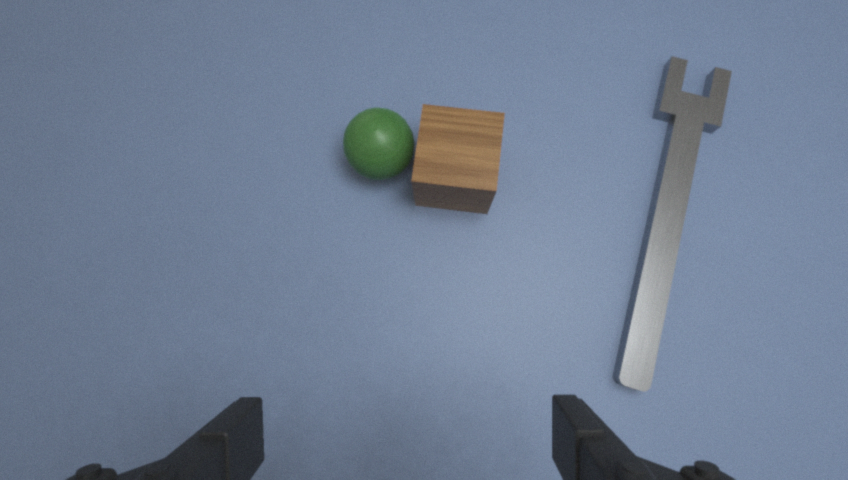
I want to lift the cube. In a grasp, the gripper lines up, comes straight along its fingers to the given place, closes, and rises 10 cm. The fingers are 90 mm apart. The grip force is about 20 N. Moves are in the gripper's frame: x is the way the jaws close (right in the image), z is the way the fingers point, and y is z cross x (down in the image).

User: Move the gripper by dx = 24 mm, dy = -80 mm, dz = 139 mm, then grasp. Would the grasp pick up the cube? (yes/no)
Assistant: yes
